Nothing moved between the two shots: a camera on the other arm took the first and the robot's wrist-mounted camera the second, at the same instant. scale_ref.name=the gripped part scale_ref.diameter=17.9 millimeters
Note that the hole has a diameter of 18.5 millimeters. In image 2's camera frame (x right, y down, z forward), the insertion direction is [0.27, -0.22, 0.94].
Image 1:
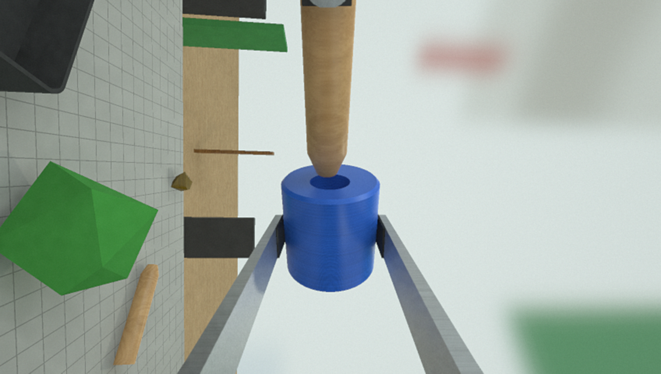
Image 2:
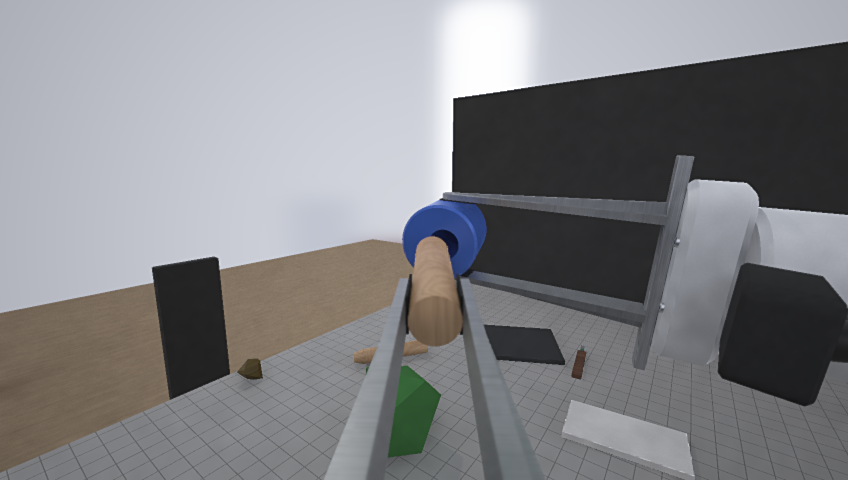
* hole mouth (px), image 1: (329, 181)
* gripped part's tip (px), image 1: (326, 170)
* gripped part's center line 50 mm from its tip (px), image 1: (327, 57)
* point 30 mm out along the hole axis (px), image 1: (329, 114)
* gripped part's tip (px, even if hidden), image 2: (431, 247)
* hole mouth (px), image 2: (443, 245)
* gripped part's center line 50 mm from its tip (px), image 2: (433, 275)
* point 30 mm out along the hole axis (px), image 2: (429, 258)
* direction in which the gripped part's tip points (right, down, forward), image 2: [0.01, -0.23, 0.97]
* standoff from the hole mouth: 3 mm
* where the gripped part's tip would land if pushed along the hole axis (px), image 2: (433, 246)
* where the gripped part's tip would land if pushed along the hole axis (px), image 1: (326, 176)

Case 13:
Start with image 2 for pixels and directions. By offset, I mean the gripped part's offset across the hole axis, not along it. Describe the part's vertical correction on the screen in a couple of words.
Move it up

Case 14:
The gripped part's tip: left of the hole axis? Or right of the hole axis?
left

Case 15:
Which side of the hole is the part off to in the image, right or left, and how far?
Left, 6 mm

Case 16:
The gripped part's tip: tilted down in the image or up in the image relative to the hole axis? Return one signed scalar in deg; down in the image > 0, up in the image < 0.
0.0

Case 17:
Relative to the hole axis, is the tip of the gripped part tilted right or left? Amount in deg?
left, 15.4°

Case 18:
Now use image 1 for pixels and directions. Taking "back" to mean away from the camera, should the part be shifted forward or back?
forward

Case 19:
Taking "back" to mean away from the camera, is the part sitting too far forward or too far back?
too far back

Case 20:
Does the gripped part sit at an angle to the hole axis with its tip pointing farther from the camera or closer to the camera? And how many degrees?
farther, 15.4°

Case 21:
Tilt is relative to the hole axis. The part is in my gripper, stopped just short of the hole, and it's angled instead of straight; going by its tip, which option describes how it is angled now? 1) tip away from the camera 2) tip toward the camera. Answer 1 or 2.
1
